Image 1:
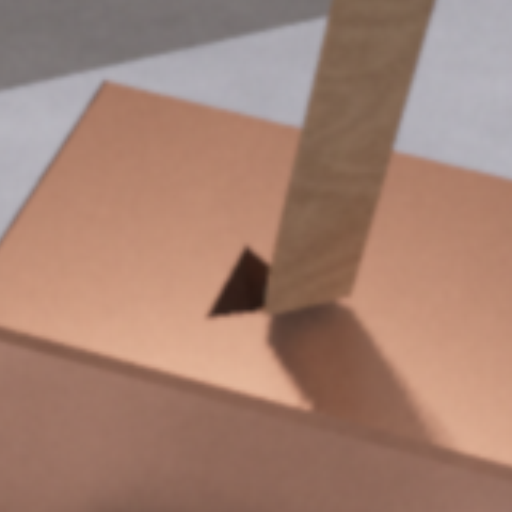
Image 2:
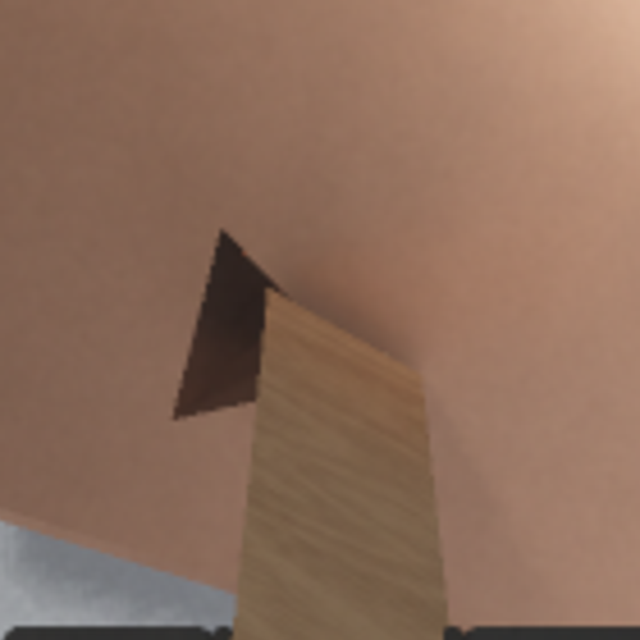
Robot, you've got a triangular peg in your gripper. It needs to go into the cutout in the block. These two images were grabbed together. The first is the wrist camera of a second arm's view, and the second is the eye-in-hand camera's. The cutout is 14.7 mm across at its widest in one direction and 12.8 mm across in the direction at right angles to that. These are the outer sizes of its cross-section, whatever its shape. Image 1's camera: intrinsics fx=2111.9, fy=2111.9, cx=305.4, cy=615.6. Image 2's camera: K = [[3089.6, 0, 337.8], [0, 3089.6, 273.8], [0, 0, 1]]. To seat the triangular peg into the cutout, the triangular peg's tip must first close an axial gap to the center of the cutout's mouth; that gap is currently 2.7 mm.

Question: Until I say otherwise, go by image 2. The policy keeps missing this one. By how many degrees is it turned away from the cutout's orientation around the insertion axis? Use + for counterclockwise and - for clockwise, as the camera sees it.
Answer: 15°

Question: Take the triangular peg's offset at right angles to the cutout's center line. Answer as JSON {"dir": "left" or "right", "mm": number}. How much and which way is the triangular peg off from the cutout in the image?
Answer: {"dir": "right", "mm": 5.4}

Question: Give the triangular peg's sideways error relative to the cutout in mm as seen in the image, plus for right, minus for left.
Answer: +5.4 mm

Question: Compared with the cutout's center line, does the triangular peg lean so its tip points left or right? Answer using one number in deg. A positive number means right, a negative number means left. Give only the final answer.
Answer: -10

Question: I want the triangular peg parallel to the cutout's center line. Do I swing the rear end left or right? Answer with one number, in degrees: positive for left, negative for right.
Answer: 10

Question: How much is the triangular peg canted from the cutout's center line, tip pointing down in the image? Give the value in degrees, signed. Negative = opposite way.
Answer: -2

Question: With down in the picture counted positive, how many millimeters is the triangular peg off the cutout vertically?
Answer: 1.7 mm

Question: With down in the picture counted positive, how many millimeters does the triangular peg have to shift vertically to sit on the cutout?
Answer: -1.7 mm
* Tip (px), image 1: [296, 285]
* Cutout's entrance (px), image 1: [255, 289]
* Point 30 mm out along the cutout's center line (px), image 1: [251, 106]
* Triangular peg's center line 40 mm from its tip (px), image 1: [356, 48]
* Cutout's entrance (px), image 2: [252, 341]
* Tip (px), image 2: [319, 374]
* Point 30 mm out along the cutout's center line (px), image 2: [153, 431]
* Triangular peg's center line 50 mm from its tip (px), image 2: [314, 594]
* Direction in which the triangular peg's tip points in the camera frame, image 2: [0.00, -0.21, 0.98]
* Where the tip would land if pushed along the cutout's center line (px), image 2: [326, 367]
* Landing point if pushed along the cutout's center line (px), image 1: [296, 301]

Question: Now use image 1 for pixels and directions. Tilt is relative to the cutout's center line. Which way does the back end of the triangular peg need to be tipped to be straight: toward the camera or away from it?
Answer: The back end needs to be tipped away from the camera.

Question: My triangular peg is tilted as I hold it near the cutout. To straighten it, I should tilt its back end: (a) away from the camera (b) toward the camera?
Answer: a
